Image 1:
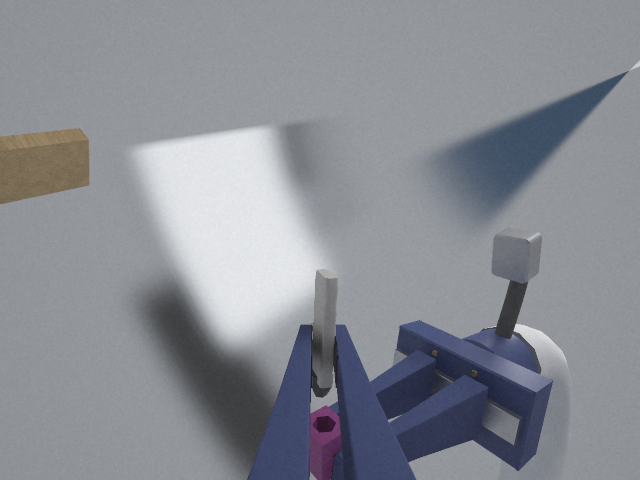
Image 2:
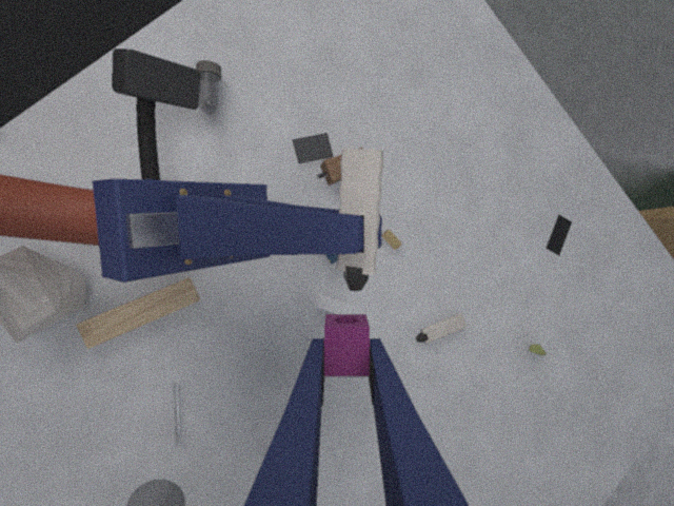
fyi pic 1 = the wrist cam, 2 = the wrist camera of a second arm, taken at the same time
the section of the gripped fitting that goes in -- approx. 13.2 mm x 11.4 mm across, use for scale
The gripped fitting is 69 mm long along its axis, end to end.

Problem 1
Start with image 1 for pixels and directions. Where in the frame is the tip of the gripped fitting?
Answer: (320, 394)
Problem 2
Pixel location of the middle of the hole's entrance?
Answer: (324, 424)
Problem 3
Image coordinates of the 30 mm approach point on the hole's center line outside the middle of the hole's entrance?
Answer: (324, 376)
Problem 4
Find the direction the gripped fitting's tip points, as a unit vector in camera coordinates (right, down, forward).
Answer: [-0.05, 0.99, 0.16]
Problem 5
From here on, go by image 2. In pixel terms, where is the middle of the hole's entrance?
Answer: (346, 320)
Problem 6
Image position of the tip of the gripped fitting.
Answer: (355, 289)
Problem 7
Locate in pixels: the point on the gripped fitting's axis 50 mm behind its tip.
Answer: (360, 189)
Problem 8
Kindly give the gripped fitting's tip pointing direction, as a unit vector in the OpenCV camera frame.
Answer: [-0.04, 0.97, 0.23]
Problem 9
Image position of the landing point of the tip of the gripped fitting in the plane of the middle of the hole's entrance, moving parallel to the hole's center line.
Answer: (354, 320)
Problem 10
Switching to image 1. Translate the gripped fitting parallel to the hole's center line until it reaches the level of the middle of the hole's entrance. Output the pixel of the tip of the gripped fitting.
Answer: (320, 419)
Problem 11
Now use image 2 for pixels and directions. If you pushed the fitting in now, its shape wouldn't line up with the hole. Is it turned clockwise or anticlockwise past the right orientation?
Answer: It's turned clockwise past it.
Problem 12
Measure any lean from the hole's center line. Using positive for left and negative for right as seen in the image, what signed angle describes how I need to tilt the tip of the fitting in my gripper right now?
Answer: -2.6°
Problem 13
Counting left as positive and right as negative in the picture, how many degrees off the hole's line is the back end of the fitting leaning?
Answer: -2.6°
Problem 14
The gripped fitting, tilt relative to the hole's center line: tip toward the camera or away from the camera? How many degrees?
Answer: away, 5.5°
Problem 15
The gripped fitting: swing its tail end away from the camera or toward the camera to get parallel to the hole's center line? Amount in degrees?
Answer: away, 5.5°
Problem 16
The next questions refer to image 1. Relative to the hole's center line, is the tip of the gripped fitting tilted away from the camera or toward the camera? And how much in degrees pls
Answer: toward, 5.3°
